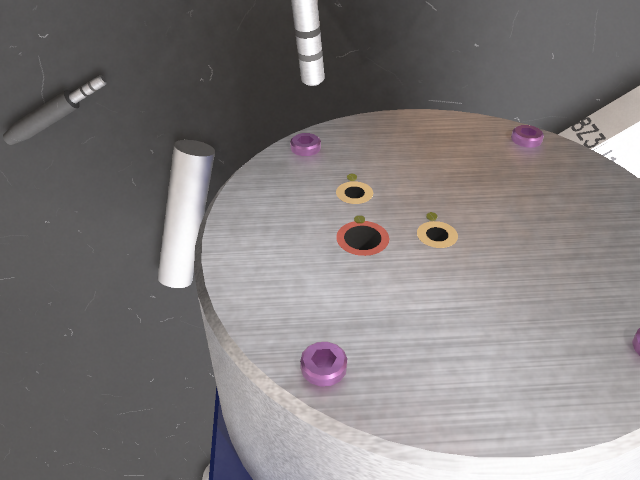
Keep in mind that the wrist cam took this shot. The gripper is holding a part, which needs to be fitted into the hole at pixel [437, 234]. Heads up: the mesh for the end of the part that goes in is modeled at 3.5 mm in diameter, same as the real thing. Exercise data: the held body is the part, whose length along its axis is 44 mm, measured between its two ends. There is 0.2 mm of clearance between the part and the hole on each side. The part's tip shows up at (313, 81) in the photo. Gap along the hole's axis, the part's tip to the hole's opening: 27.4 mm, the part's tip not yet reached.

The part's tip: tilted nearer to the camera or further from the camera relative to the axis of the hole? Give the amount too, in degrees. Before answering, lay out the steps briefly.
If it were straight, the part would be seen about 64° from end-on
It's seen about 59° from end-on
Its tail end leans 64 - 59 = 5° nearer to the camera, so its tip points further from the camera
So: 5 degrees further
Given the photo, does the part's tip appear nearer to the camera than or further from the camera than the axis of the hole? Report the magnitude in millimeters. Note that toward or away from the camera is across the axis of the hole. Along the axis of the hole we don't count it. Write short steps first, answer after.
Tip at (313, 81), hole at (437, 234)
Gap along the axis ≈ 27.4 mm
Pushed straight in, it lands at (314, 222)
Its miss has a component of 2.4 px further from the camera
Scale that way ≈ 3.61 px/mm
Offset = 2.4 / 3.61 = 0.7 mm
So: 0.7 mm further
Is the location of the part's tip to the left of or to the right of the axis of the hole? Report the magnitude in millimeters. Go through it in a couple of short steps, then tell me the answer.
Tip at (313, 81), hole at (437, 234)
Gap along the axis ≈ 27.4 mm
Pushed straight in, it lands at (314, 222)
Its miss has a component of 122.8 px to the left
Scale that way ≈ 5.62 px/mm
Offset = 122.8 / 5.62 = 21.9 mm
So: 21.9 mm left
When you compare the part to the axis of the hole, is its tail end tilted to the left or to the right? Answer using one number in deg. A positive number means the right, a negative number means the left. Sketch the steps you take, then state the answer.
Tip at (313, 81)
10 mm back along its center line: (306, 16)
If it were straight, that would be at (312, 14)
The difference has a component of 5.6 px to the left
At about 7.21 px/mm, that's 5.6 / 7.21 = 0.8 mm
Its tail end leans asin(0.8 / 10) = 5° that way, so its tip points to the right
So: -5
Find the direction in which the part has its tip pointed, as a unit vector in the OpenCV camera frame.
[0.09, 0.69, 0.72]
